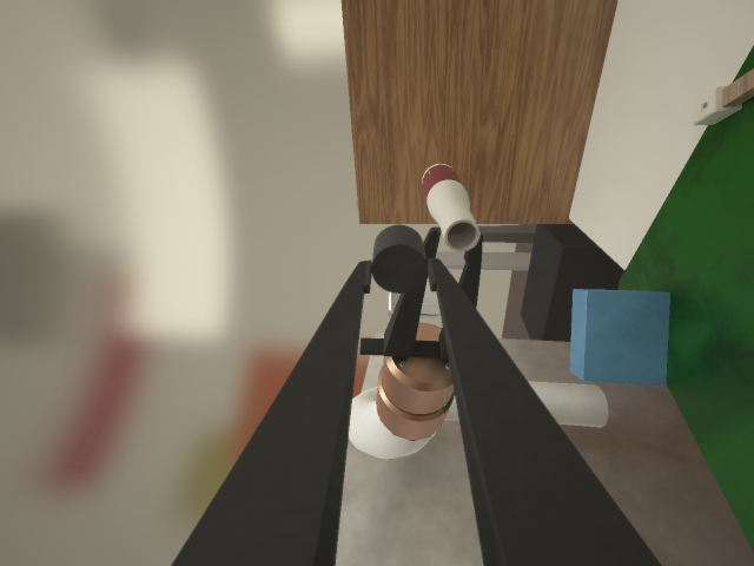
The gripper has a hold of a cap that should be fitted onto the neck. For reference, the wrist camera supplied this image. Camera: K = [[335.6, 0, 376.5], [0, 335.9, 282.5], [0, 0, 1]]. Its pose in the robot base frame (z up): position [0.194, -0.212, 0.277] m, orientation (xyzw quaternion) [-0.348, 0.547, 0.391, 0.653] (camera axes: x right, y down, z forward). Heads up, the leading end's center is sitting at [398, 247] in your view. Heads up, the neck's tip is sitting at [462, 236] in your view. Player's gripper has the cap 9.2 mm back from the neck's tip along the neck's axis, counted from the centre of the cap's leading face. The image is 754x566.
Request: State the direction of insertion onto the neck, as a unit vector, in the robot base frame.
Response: [0.85, 0.51, 0.11]
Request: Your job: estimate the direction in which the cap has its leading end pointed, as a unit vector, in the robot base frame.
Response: [0.85, 0.51, 0.11]
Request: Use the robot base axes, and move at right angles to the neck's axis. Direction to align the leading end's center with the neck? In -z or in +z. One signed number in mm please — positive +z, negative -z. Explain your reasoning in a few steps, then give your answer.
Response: Move right ≈ 30.4 mm, along [0.20, -0.13, -0.97]
Move away from the camera ≈ 6.4 mm, along [-0.48, 0.85, -0.22]
z: 30.4 × -0.97 + 6.4 × -0.22 = -30.9 mm
Answer: -30.9
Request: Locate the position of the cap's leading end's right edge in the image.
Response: [423, 241]
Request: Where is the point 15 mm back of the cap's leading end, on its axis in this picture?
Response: [399, 263]
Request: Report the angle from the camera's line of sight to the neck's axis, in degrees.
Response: 27
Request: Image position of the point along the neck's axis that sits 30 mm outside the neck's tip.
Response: [475, 266]
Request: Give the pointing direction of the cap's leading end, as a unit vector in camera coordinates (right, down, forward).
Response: [0.04, -0.53, 0.85]
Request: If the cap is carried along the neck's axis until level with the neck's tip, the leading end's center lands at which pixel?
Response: [398, 239]
